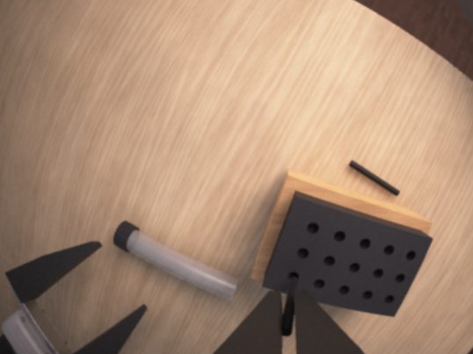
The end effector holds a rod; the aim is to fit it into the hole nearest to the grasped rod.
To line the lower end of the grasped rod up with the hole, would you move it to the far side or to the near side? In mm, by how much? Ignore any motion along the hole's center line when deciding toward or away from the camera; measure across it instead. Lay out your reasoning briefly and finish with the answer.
Tip at [293, 280], hole at [293, 276]
Gap along the axis ≈ 2.7 mm
Pushed straight in, it lands at [293, 278]
Its miss has a component of 1.7 px to the far side
Scale that way ≈ 1.54 px/mm
Offset = 1.7 / 1.54 = 1.1 mm
Answer: 1.1 mm to the near side

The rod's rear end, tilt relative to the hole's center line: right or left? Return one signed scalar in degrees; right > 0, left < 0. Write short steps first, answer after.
Tip at [293, 280]
30 mm back along its center line: [289, 312]
If it were straight, that would be at [295, 311]
The difference has a component of 6.1 px left
At about 2.25 px/mm, that's 6.1 / 2.25 = 2.7 mm
Its rear end leans asin(2.7 / 30) = 5° that way, so its tip points right
Answer: -5
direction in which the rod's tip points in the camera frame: [0.07, -0.03, 1.00]
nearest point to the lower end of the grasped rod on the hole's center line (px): [293, 279]
